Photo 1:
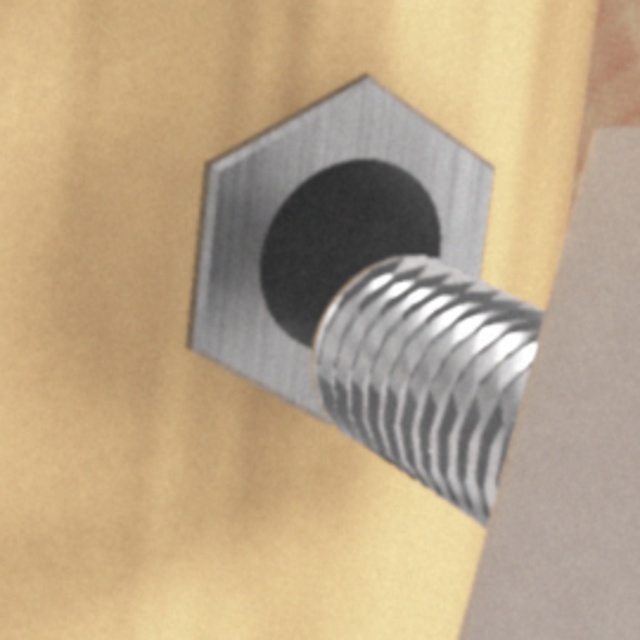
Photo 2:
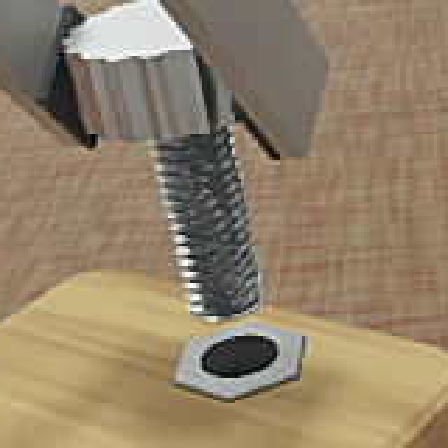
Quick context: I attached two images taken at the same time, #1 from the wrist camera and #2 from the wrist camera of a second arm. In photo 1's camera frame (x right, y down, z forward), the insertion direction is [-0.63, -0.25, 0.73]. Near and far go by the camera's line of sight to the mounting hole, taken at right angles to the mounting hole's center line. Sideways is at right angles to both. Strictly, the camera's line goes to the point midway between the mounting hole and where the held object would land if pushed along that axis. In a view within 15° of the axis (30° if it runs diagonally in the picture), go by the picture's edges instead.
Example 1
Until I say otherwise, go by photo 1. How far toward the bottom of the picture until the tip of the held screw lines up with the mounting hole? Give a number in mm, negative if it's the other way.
-3.5
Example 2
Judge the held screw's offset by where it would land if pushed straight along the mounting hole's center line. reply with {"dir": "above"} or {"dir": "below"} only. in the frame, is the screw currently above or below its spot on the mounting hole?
{"dir": "below"}
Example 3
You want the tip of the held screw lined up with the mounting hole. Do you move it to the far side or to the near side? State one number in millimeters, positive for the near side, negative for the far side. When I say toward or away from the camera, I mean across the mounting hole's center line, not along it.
-1.5
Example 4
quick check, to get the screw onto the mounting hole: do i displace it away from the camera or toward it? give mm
away from the camera, 1.5 mm
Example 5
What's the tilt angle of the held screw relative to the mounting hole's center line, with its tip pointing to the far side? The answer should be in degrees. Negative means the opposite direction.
1
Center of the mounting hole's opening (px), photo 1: [353, 256]
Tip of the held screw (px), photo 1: [396, 347]
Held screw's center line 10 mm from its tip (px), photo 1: [485, 399]
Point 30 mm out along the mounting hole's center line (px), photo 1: [623, 409]
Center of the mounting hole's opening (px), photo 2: [239, 356]
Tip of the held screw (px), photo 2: [227, 305]
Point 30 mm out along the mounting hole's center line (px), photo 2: [206, 184]
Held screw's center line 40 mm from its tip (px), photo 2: [172, 48]
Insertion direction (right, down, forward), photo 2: [0.15, 0.81, 0.57]
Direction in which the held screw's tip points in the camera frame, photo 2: [0.16, 0.81, 0.56]
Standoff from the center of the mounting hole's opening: 11.5 mm
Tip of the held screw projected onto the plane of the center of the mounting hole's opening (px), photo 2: [239, 368]
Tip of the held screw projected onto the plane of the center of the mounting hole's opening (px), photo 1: [307, 292]
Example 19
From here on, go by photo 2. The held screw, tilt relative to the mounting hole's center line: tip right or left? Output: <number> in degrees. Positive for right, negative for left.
1
